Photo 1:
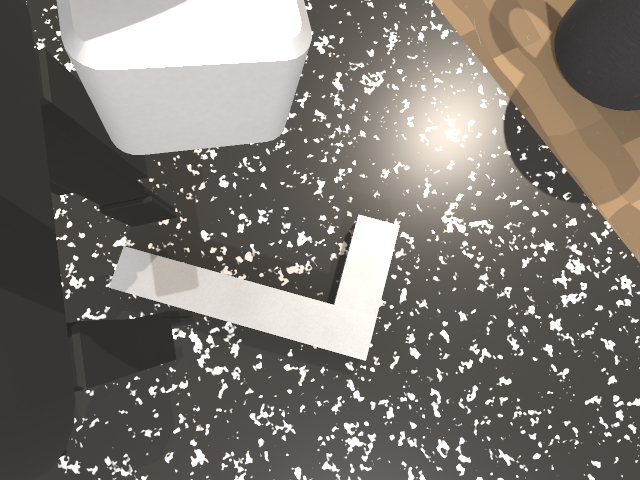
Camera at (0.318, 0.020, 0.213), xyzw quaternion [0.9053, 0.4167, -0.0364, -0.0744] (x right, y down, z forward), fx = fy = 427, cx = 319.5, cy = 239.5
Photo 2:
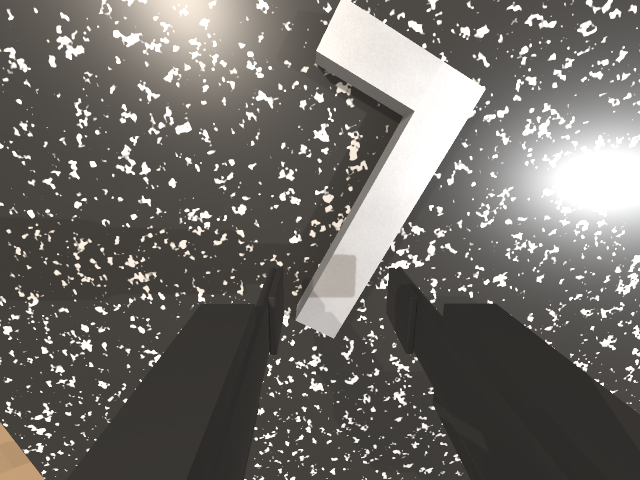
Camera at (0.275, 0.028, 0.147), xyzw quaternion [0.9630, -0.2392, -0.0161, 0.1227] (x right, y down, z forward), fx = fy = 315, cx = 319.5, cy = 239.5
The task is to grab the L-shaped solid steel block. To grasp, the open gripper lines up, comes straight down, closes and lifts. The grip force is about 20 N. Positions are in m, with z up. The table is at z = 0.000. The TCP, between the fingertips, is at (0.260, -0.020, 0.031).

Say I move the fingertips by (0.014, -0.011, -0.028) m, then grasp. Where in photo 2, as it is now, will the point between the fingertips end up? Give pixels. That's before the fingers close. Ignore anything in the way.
(366, 273)

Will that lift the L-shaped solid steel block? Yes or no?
No

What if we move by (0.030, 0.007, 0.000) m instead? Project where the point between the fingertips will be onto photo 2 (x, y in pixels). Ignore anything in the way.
(397, 241)

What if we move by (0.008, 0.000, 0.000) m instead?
(353, 282)
